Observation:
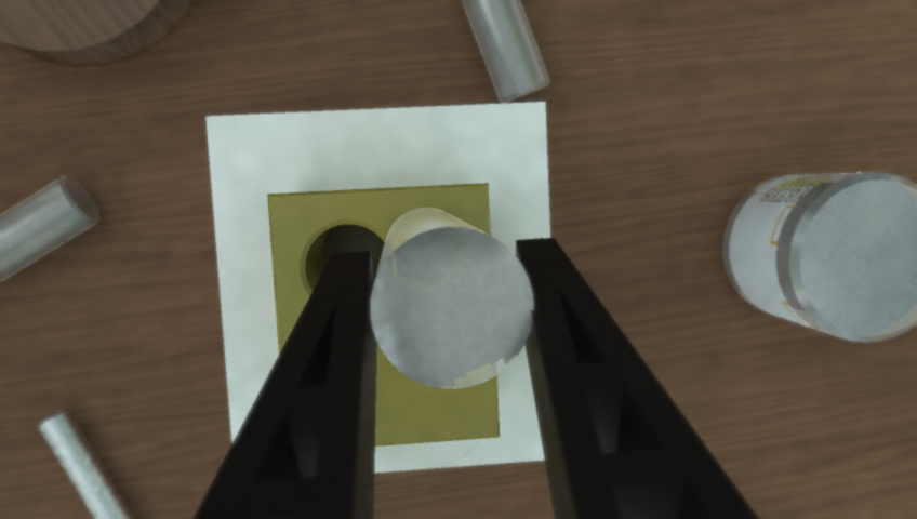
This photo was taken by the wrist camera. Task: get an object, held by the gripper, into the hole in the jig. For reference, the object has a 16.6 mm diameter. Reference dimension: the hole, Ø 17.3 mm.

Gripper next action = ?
Move the object 15.4 mm left and 3.7 mm down in the image. Then guide it straight in.
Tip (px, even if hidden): x=426, y=248
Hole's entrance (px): x=348, y=267
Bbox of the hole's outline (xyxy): [304, 224, 392, 310]
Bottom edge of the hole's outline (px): x=349, y=311
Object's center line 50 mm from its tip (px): x=439, y=278
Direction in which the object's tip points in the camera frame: [-0.07, -0.09, 0.99]
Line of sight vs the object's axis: 5°
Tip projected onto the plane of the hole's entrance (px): x=426, y=248
